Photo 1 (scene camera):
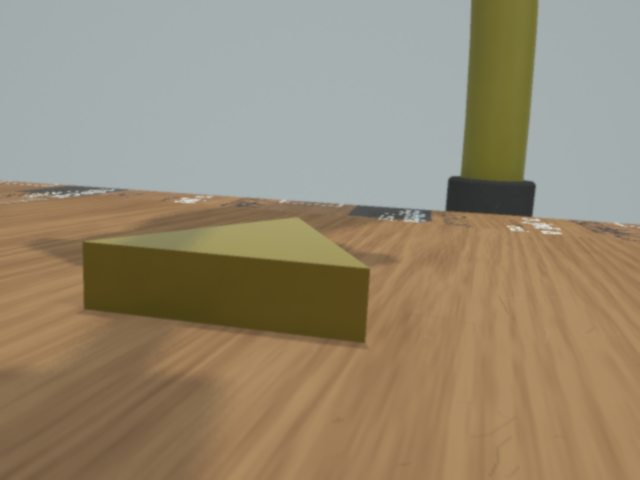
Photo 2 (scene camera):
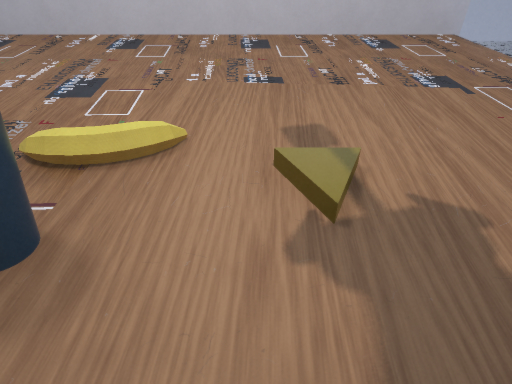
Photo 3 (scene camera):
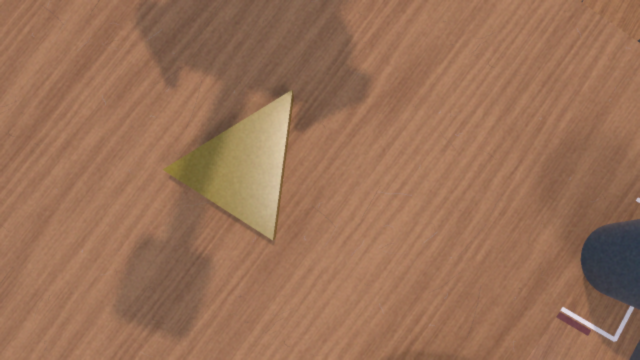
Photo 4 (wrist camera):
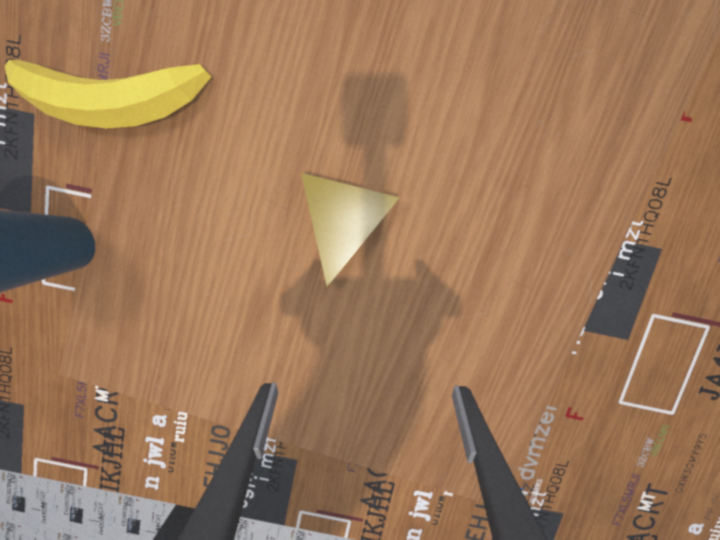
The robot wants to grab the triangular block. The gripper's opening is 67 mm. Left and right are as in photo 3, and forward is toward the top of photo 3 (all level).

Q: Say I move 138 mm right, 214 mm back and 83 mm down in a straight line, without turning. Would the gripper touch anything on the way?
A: No
